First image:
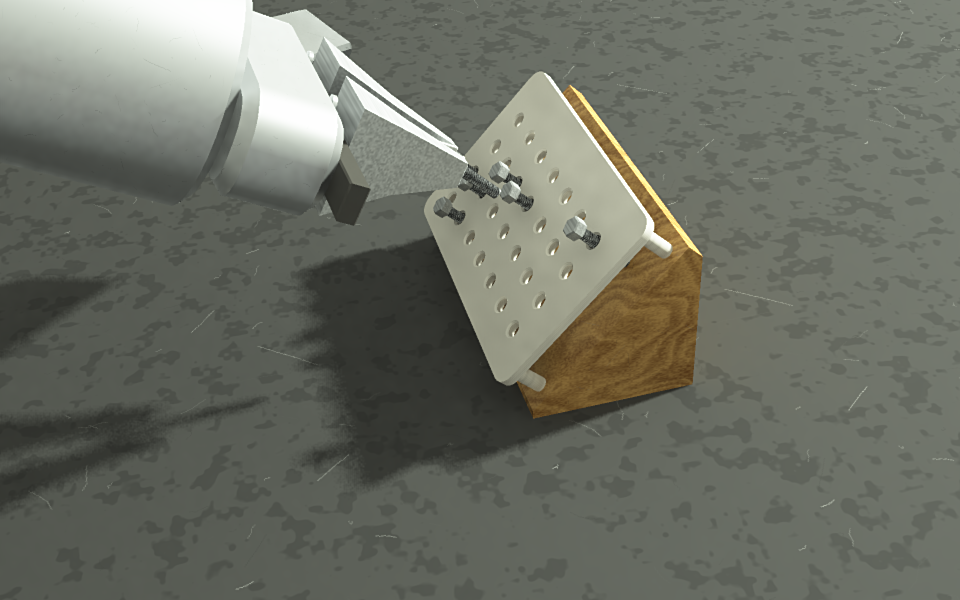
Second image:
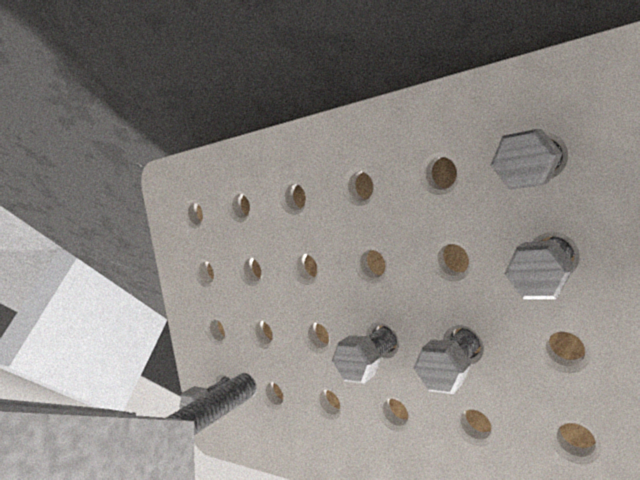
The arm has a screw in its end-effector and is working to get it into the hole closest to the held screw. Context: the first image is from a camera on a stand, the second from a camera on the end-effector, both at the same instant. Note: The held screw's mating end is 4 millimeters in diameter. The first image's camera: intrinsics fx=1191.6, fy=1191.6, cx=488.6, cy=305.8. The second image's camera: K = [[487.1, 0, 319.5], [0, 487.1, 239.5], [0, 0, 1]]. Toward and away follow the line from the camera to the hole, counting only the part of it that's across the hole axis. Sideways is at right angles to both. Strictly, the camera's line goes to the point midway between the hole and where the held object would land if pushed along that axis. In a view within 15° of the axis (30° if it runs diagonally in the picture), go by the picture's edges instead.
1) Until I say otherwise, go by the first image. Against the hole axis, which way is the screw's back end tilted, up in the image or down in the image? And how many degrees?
Up, 1°
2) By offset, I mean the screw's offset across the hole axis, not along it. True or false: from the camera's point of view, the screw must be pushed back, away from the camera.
False
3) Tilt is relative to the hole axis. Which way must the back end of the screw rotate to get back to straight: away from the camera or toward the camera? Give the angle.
Toward the camera, 3°
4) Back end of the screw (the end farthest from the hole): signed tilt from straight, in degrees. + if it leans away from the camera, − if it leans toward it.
3°
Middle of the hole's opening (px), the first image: (539, 224)
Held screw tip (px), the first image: (496, 193)
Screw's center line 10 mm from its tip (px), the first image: (473, 178)
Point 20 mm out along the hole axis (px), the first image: (496, 196)
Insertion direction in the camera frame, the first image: [0.72, 0.42, 0.55]
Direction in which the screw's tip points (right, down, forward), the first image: [0.74, 0.44, 0.51]
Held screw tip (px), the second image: (247, 384)
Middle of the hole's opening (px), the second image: (316, 336)
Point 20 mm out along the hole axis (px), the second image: (239, 380)
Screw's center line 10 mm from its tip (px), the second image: (198, 415)
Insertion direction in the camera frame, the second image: [0.58, -0.17, 0.80]
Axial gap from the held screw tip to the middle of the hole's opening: 20 mm
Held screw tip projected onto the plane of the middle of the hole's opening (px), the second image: (322, 340)
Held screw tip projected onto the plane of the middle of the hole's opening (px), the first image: (539, 221)
